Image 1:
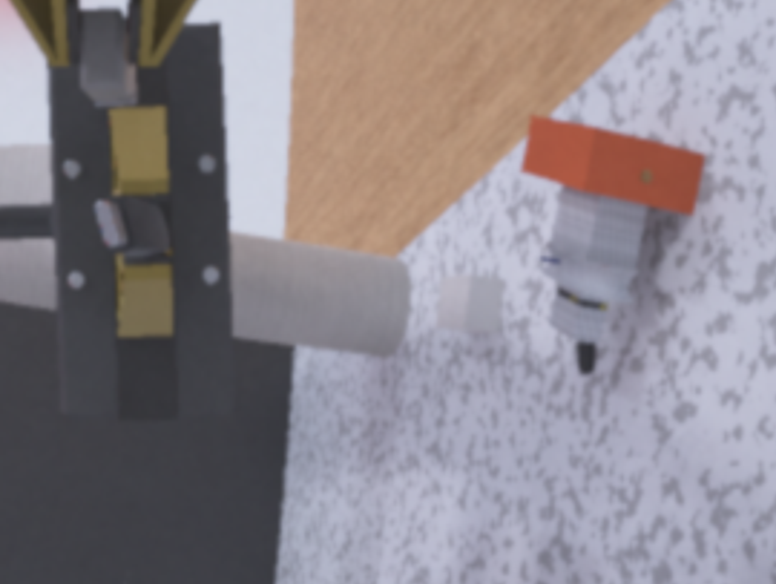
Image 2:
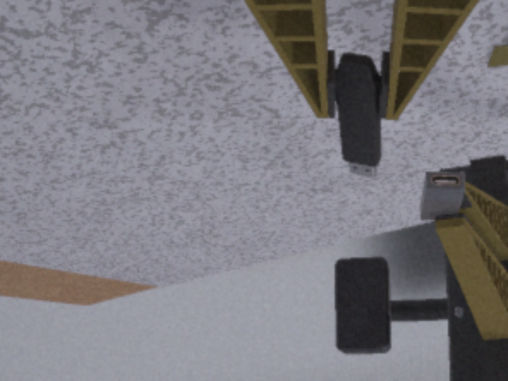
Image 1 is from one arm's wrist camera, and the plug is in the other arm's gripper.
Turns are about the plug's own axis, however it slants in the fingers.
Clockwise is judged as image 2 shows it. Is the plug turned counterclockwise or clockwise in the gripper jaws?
Clockwise
